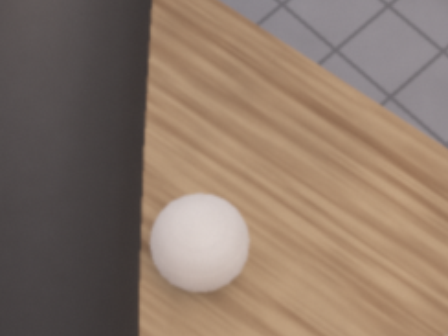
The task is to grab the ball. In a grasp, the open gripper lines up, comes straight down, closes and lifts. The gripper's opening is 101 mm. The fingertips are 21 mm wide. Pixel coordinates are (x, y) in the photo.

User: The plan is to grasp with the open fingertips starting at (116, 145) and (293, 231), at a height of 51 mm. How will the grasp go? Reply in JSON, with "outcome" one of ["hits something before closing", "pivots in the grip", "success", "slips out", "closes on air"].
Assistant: {"outcome": "closes on air"}
